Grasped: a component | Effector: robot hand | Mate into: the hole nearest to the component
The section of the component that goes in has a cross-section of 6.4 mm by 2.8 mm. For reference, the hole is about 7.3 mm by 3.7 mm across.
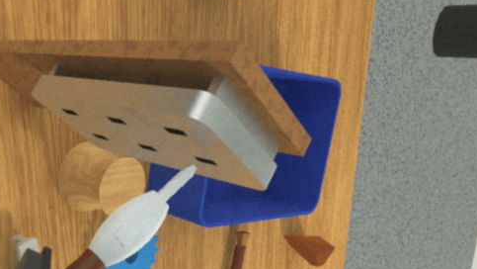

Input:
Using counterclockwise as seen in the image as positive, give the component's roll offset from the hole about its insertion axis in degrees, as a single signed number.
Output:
37.6

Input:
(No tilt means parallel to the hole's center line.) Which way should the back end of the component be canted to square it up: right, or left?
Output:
It should be canted right.

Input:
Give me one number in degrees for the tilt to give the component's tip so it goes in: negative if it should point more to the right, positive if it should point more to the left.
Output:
+18.0°

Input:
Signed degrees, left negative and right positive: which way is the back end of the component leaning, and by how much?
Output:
-18.0°

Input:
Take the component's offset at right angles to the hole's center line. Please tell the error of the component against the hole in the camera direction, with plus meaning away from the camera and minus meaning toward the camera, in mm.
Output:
-3 mm

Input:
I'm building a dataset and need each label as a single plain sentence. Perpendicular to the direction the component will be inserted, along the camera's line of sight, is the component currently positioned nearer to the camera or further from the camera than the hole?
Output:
It is positioned nearer to the camera.

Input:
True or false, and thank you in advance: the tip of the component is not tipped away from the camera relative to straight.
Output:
False

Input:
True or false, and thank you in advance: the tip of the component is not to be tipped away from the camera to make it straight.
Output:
True

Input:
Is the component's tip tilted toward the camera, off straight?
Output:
No.

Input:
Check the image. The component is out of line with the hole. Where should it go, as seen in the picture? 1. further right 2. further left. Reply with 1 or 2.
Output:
1
